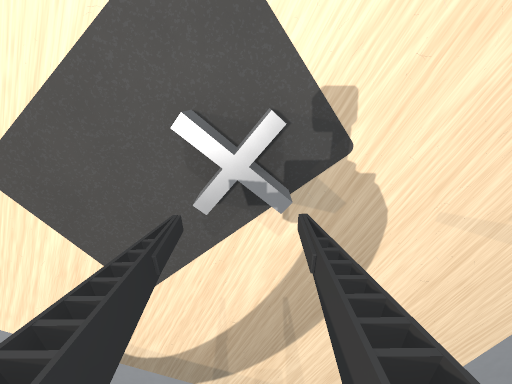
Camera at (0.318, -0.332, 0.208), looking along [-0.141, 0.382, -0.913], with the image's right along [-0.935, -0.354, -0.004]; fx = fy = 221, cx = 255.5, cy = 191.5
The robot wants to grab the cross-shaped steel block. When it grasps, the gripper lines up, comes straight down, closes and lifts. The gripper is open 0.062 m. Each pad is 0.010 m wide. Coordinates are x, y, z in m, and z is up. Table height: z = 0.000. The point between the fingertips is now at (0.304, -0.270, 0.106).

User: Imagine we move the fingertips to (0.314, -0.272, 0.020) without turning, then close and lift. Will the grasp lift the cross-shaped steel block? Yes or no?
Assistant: Yes

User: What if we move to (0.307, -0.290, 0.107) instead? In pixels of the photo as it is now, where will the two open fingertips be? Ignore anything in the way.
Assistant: (184, 189) and (309, 187)

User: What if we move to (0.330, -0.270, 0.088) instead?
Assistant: (149, 193) and (253, 192)
